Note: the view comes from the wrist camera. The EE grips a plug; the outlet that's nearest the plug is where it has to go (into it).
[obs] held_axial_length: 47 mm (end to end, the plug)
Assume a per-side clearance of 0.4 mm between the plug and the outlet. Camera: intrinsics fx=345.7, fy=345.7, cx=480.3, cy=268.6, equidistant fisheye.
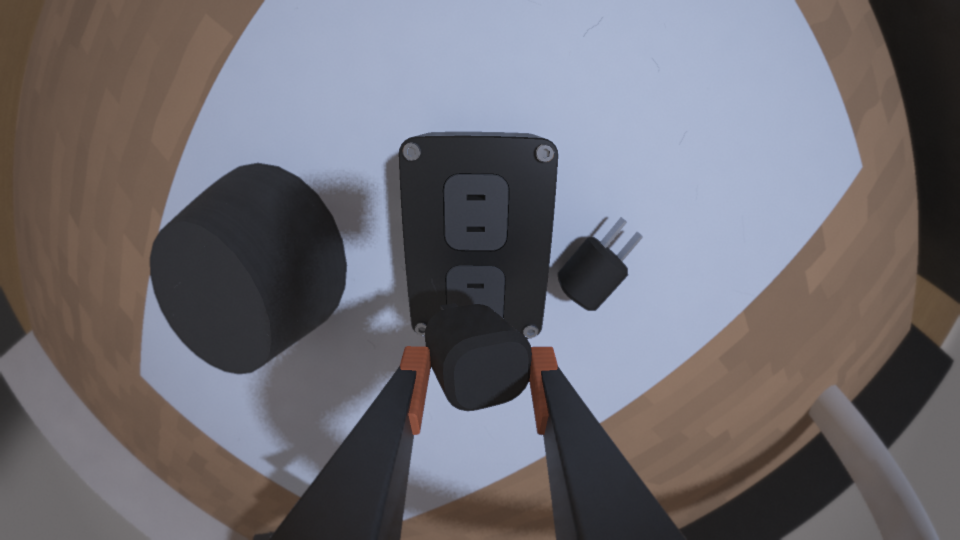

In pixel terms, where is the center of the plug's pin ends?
[448, 320]
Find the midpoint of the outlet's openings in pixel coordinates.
[475, 299]
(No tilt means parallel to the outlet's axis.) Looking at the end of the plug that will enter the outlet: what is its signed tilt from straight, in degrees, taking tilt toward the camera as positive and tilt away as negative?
-14.5°
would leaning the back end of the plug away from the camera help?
yes
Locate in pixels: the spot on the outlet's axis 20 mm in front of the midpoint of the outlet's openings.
[473, 325]
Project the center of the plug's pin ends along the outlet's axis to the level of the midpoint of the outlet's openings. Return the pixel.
[451, 306]
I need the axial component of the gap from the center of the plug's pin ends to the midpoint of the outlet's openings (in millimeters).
10.7
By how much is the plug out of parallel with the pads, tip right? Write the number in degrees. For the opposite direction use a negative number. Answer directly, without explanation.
-20.3
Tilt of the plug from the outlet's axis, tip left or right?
left
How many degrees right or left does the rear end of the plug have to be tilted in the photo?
19.5° left.
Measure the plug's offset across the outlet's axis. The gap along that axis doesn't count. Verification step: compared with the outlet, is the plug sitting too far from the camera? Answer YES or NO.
YES
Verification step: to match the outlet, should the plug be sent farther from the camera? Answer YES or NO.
NO
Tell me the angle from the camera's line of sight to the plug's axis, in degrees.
25.8
